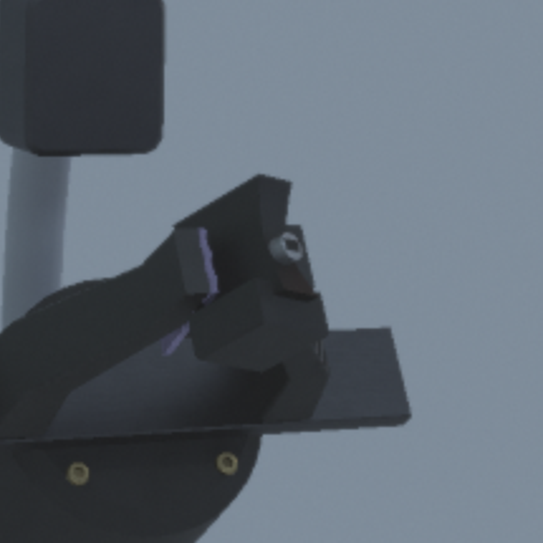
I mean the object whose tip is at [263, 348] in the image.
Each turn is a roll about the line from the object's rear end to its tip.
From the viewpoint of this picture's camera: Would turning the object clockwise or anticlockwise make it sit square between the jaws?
Anticlockwise
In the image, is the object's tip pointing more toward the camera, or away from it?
Toward
